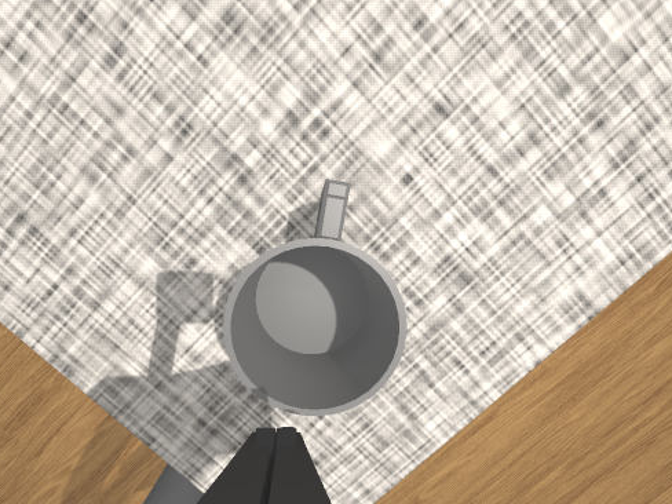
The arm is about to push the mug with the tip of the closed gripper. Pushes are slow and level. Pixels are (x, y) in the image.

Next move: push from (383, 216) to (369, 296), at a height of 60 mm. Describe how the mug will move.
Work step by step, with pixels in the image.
In the image, it goes mostly down.
The center of mass is at (314, 300). Projected to the push's height, it's at (315, 307).
The push's line passes right of the center of mass.
Pushing down, right of the center of mass, turns it clockwise.
Answer: It slides, and turns clockwise by about 25° (seen from above).
